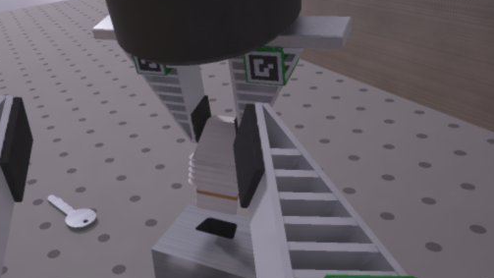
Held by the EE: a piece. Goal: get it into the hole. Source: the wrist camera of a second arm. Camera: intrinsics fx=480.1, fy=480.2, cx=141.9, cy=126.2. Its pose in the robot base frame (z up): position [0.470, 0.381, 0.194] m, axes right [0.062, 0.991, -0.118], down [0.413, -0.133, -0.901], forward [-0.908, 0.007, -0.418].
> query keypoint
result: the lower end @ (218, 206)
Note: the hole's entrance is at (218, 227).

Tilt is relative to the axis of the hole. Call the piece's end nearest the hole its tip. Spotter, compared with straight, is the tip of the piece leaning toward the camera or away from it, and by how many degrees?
Toward the camera, 10°

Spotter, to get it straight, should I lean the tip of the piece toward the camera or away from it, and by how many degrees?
Away from the camera, 10°

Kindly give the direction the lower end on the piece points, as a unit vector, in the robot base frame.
[0.15, -0.14, -0.98]

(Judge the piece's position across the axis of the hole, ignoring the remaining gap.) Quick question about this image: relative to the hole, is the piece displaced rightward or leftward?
It's displaced rightward.

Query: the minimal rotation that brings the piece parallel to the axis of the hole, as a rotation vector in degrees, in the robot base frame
[8, 8, 0]

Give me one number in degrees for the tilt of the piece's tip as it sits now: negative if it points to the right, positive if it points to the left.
+6°

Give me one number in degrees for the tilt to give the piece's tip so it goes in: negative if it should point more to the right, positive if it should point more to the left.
-6°

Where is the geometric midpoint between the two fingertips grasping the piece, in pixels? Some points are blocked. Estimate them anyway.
(225, 136)

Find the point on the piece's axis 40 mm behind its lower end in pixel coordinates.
(222, 135)

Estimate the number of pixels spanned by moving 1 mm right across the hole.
1.8

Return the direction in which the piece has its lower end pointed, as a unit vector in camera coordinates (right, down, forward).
[-0.01, 0.96, 0.28]

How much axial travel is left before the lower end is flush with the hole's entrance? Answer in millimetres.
13.0 mm

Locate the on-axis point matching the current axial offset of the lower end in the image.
(216, 207)

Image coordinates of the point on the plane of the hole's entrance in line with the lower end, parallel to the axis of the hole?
(219, 226)

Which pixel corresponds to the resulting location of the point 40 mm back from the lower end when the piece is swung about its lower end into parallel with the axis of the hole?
(214, 140)

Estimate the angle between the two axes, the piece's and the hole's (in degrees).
12°
